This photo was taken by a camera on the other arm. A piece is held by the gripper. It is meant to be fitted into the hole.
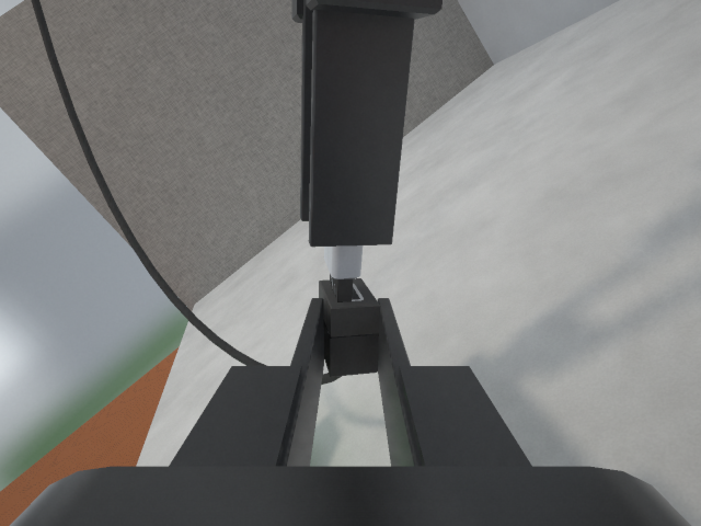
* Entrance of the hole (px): [347, 291]
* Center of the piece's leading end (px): [340, 292]
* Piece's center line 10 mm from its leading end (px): [341, 263]
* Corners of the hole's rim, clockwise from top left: [335, 284], [350, 283], [360, 299], [344, 300]
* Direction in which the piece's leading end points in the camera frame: [-0.06, 0.91, 0.40]
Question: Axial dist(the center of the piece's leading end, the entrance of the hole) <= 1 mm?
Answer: Yes
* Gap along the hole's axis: 1 mm
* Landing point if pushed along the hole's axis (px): [340, 294]
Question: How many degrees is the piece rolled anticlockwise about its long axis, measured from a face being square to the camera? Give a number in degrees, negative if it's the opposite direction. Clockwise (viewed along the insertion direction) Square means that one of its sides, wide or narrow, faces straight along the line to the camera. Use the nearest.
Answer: 12
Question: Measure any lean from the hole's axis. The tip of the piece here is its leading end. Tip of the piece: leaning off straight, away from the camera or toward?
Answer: Away
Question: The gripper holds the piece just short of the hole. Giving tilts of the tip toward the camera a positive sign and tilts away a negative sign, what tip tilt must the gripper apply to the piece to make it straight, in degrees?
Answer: +6°
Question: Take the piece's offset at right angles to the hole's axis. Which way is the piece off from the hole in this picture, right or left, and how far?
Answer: Left, 2 mm
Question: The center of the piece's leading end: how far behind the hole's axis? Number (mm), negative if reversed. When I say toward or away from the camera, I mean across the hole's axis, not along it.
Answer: -3
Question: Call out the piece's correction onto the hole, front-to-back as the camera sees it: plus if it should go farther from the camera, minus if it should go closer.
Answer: +3 mm
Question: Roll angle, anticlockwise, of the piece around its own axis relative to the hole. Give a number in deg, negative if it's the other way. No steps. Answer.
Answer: 0
